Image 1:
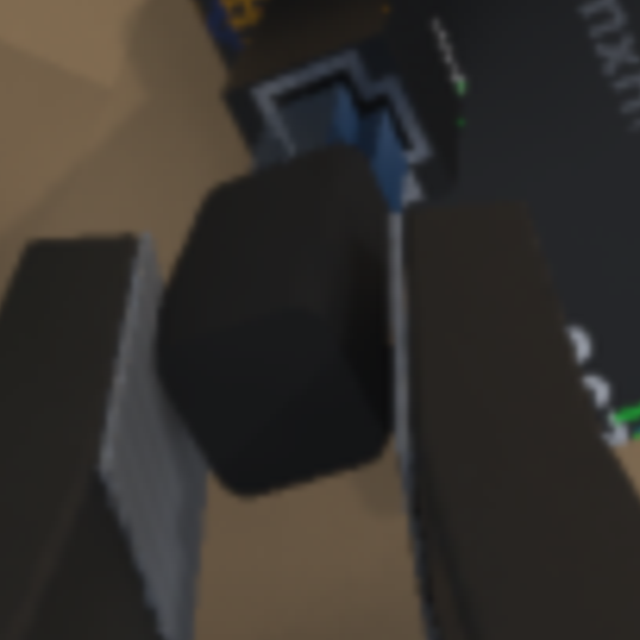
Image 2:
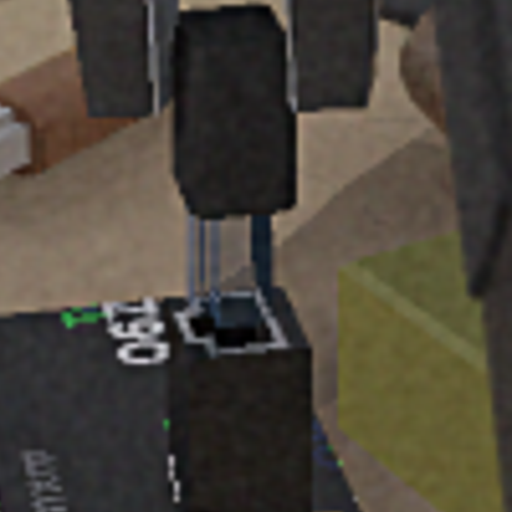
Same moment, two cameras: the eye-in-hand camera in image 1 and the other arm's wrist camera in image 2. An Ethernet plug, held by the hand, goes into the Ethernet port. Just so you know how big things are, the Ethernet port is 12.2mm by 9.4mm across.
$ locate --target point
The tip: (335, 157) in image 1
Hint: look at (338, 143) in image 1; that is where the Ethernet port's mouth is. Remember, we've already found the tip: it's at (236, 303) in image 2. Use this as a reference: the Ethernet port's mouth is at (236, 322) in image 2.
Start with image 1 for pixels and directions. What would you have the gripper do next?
It's lined up and straight, so guide it straight in.
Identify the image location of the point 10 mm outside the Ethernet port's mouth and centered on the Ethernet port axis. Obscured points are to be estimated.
(324, 195)
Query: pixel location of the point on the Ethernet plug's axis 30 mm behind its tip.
(285, 349)
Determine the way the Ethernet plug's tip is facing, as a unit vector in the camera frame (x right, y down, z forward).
[0.07, -0.32, 0.94]
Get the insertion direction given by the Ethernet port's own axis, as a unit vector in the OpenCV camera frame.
[0.07, -0.32, 0.94]
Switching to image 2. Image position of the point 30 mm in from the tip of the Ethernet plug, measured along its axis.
(232, 77)
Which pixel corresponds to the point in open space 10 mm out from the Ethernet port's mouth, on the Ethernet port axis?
(235, 248)
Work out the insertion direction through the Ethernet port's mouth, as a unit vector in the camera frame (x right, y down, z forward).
[0.04, 0.94, 0.35]
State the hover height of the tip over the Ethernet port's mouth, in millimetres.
2 mm
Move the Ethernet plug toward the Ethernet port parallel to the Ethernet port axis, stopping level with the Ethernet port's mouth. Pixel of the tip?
(236, 321)
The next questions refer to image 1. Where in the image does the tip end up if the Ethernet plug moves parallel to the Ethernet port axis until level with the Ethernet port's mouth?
(338, 145)
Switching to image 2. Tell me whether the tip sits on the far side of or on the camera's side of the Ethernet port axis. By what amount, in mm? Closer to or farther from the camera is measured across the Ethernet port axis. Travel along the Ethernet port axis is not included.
0 mm
